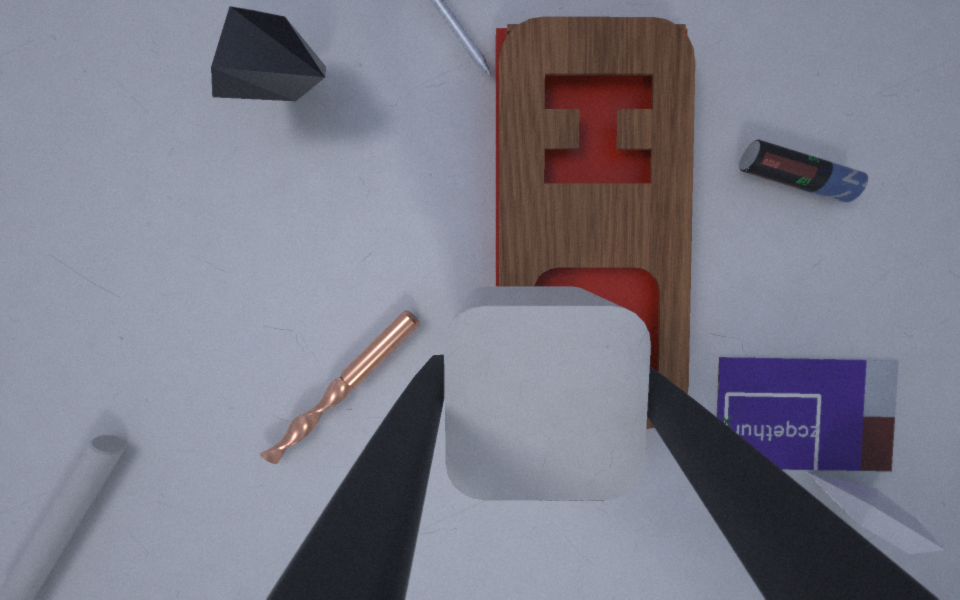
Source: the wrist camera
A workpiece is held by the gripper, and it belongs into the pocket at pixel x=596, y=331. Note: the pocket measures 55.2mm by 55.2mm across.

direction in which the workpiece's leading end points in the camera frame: [0.00, -0.13, 0.99]
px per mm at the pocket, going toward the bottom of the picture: 2.3
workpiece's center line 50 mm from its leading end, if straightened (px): [546, 387]
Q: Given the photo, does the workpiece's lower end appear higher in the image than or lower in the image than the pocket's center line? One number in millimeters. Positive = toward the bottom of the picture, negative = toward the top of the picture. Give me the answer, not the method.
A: 7.6
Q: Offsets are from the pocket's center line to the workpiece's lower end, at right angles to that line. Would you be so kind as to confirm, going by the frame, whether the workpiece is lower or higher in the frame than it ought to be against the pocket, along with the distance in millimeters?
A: Lower, 7.6 mm
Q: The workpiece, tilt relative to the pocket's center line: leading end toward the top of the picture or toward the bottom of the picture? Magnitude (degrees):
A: up, 5°
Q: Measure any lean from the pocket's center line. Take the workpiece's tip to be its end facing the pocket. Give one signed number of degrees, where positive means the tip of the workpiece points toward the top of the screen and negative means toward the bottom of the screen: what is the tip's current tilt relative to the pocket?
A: 5
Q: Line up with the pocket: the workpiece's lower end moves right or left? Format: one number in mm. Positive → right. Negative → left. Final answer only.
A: 31.5
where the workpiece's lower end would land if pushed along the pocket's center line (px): [523, 348]
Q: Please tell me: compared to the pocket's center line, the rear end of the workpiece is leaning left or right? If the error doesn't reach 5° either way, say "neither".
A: neither
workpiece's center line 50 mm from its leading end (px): [545, 404]
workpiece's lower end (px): [527, 355]
